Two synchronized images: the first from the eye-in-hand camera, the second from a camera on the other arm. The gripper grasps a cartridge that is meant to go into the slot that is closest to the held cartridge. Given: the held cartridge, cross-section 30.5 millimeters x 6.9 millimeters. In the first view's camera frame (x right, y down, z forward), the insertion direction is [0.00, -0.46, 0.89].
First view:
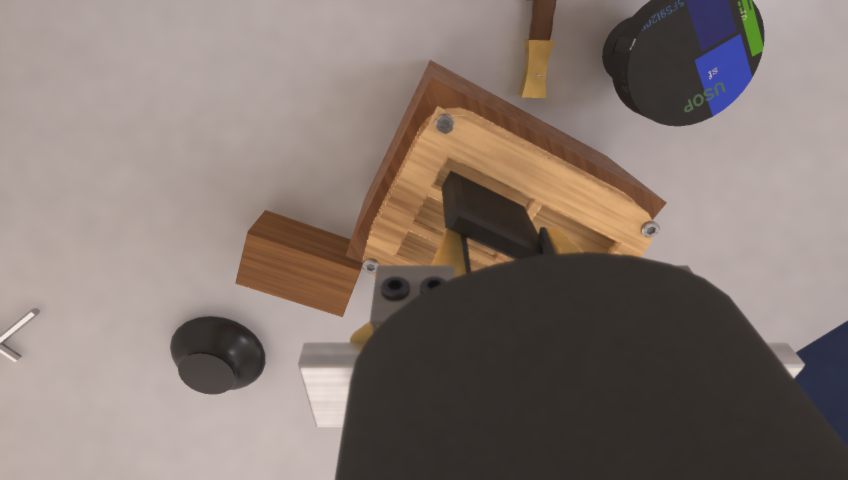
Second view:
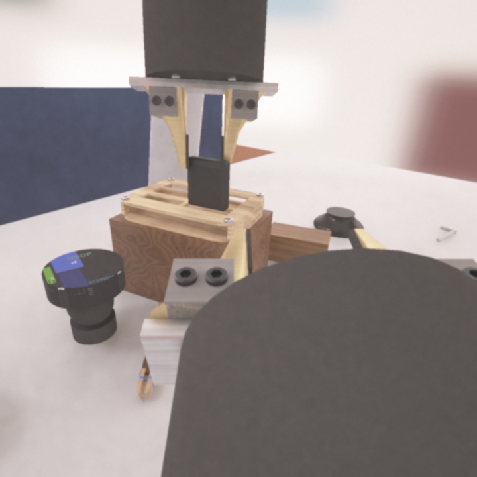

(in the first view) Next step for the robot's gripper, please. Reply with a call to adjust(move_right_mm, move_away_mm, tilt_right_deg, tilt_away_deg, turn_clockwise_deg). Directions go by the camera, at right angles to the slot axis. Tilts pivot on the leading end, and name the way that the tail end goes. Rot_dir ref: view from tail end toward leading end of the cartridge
adjust(0.5, -0.7, 0, 0, 0)
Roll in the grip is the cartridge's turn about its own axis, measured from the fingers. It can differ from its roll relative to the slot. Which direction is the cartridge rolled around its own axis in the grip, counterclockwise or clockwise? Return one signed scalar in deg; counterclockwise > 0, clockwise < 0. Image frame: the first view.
-27
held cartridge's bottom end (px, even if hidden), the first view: (482, 195)
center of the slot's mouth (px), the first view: (483, 192)
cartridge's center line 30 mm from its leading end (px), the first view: (494, 231)
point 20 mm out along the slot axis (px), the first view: (490, 215)
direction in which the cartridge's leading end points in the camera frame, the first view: [0.00, -0.46, 0.89]
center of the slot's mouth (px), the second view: (207, 207)
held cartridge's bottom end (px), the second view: (208, 207)
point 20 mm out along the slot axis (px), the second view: (208, 181)
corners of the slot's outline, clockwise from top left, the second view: (183, 205), (191, 201), (232, 209), (225, 214)
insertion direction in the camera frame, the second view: [-0.05, 0.90, 0.44]
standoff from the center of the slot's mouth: 0.2 mm
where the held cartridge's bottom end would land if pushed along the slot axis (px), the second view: (208, 207)
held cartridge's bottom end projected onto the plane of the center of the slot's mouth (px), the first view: (482, 195)
